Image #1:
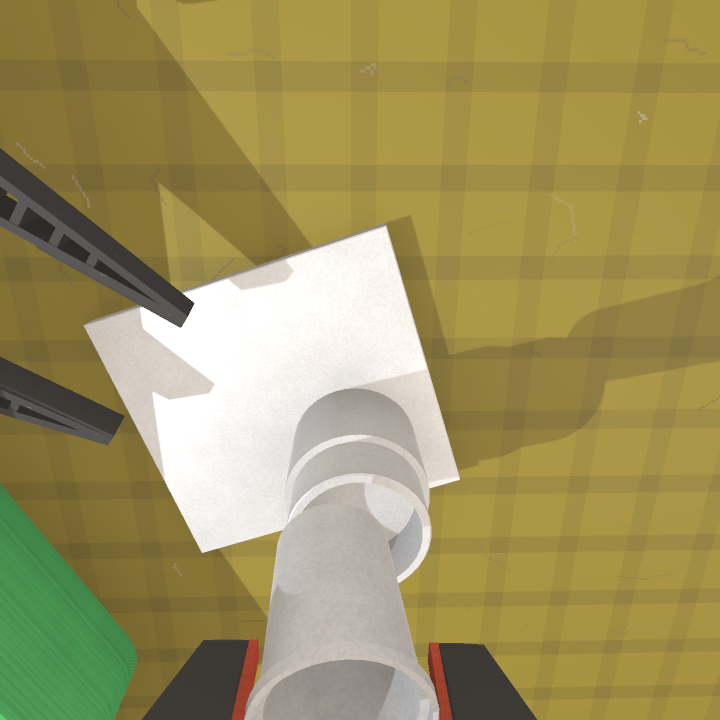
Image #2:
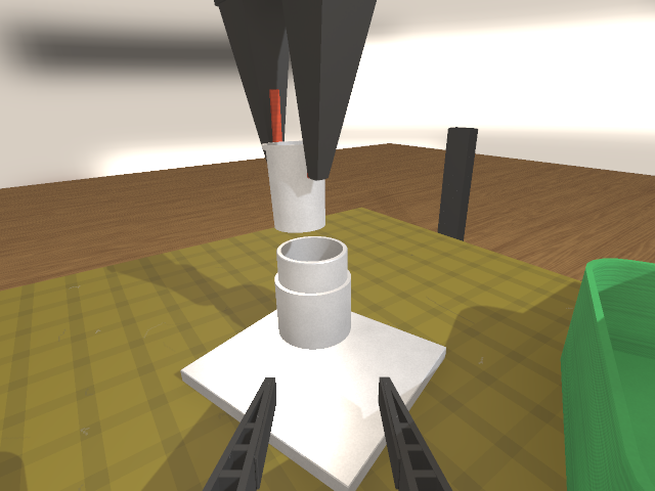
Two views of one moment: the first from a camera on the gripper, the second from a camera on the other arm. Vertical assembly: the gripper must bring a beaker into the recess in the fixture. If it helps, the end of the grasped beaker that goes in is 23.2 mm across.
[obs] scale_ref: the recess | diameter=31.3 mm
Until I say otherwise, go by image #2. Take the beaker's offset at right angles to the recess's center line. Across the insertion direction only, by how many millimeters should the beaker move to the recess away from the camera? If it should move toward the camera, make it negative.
+10 mm
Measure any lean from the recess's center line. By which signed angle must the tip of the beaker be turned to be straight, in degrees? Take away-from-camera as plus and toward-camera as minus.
+3°
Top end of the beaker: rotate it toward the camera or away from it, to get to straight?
Toward
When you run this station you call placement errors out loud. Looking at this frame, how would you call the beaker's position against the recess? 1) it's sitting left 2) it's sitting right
1
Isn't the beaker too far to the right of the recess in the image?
No
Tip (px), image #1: (333, 550)
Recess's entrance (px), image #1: (359, 537)
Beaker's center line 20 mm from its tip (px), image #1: (337, 629)
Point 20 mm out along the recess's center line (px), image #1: (362, 600)
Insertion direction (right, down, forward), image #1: [-0.02, -0.34, 0.94]
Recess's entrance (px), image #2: (311, 248)
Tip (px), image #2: (300, 225)
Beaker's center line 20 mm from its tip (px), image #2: (297, 181)
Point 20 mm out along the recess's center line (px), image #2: (310, 210)
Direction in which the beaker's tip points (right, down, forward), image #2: [0.04, 0.94, 0.33]
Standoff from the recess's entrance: 16 mm
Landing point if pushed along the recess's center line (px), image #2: (301, 257)
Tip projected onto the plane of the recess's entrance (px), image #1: (334, 503)
